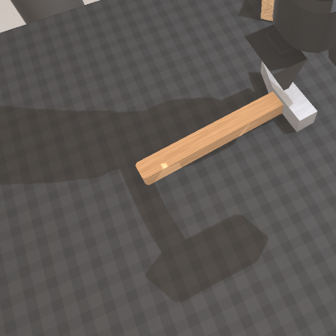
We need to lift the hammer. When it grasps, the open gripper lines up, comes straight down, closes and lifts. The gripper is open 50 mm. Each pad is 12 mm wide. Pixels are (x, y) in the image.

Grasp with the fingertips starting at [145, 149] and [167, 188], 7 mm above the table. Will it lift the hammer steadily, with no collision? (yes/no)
no
